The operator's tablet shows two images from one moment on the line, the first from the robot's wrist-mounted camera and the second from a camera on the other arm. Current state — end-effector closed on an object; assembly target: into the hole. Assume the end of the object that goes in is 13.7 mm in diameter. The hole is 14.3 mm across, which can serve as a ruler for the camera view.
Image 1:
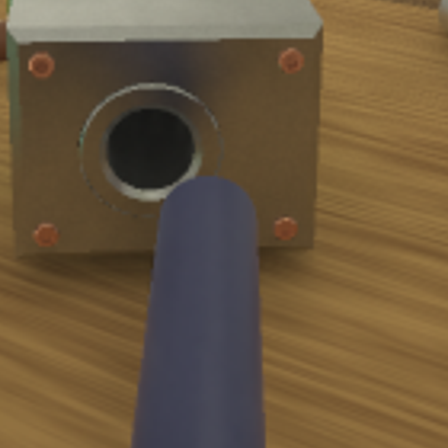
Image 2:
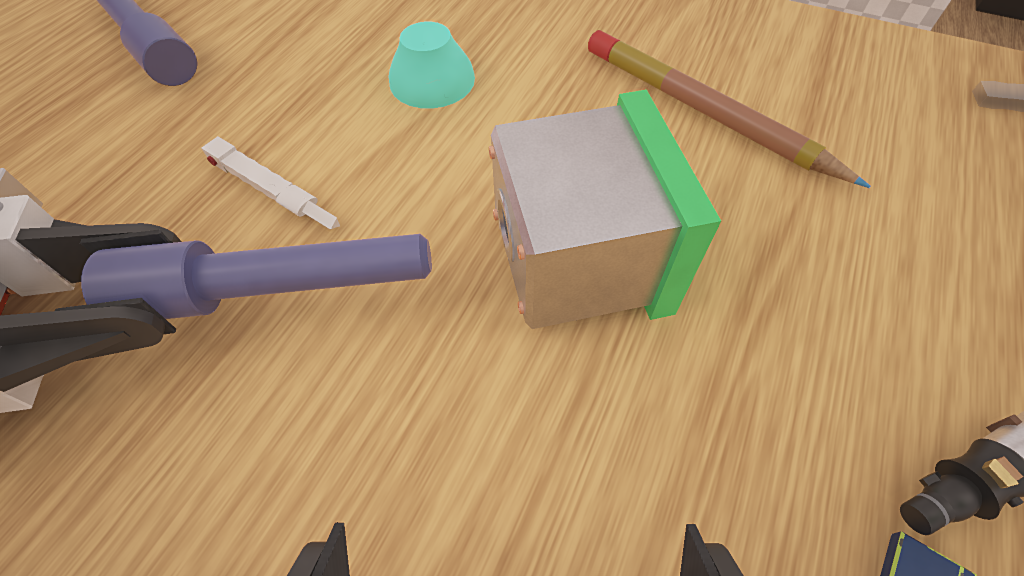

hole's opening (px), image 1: [151, 152]
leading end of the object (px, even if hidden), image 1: [208, 213]
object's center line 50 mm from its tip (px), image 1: [199, 432]
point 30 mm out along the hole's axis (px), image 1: [162, 238]
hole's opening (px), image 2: [503, 225]
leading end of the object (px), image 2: [429, 255]
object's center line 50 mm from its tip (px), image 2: [262, 272]
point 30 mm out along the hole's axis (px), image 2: [408, 243]
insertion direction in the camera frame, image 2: [0.98, -0.19, 0.11]
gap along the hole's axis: 24.4 mm
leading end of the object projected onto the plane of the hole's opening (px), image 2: [508, 240]
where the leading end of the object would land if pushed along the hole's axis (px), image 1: [193, 147]
